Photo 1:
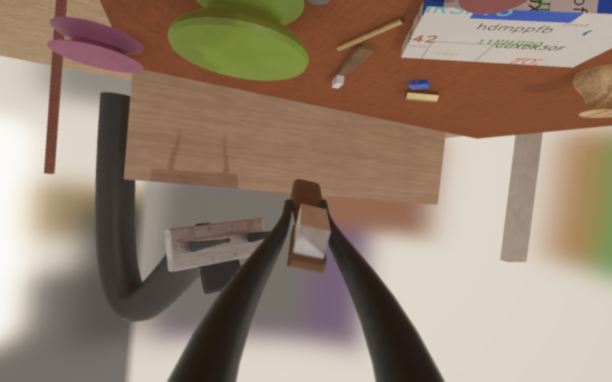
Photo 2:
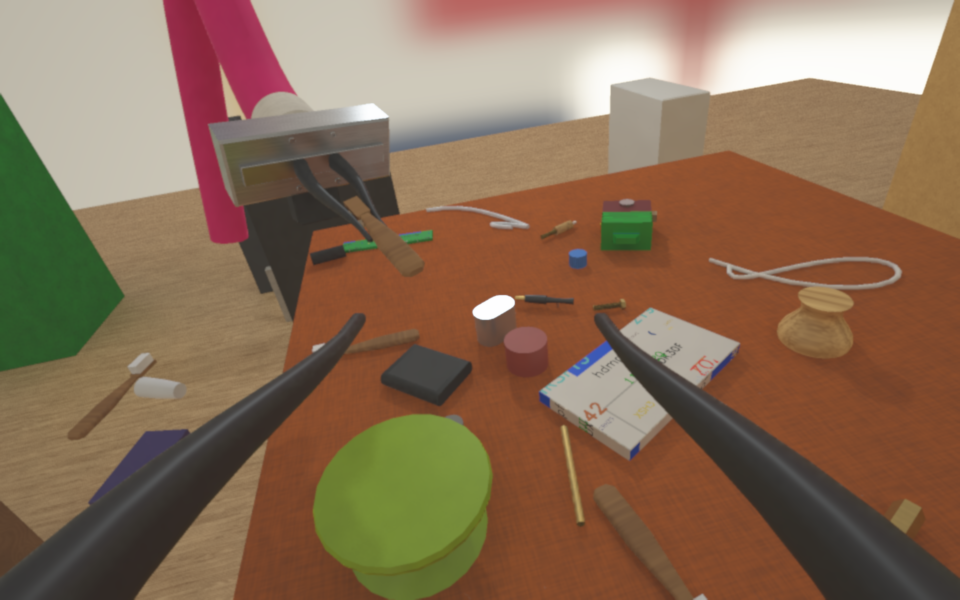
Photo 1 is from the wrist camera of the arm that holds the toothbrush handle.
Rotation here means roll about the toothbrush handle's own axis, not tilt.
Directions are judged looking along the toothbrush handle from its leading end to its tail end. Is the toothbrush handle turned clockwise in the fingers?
no
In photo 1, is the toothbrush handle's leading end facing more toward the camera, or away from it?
away
